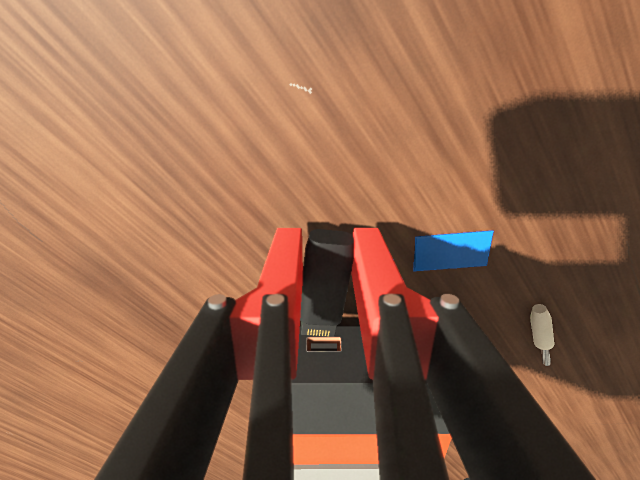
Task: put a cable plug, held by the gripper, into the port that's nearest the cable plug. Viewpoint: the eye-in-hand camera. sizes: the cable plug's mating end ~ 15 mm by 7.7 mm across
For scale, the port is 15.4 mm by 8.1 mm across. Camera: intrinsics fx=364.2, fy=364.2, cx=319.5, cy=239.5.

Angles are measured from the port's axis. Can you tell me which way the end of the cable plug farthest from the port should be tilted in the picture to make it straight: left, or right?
Left

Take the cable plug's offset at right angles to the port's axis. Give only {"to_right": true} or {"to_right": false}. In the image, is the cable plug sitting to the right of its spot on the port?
{"to_right": false}

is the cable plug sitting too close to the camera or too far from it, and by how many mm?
too far from the camera, 1.9 mm

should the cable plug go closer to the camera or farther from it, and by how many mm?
closer to the camera, 1.9 mm

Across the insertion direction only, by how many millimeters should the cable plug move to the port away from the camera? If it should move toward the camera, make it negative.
-1.9 mm
